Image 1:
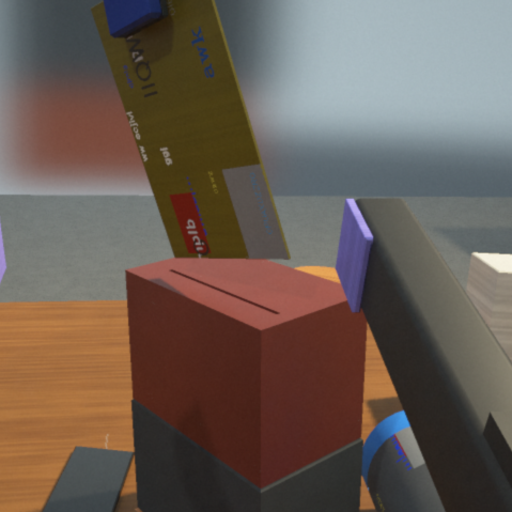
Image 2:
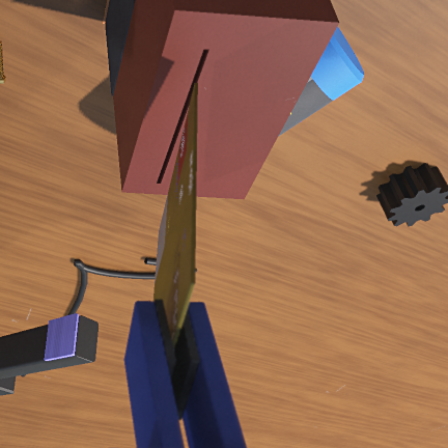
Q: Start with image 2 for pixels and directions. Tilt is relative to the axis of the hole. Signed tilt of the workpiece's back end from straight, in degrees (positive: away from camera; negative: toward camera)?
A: -15°
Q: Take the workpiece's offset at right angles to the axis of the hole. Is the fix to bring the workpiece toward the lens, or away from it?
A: Toward the lens, 4.6 mm.
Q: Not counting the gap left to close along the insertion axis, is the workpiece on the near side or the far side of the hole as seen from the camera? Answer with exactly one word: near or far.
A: far
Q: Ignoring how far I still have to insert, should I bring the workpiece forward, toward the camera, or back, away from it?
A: I should bring it forward.
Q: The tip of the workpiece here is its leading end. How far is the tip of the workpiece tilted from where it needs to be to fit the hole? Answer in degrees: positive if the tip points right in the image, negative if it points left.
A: +6°
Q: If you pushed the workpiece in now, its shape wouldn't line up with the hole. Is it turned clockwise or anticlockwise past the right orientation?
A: It's turned anticlockwise past it.
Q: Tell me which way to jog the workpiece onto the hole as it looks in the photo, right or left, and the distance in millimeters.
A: Right, 3.0 millimeters
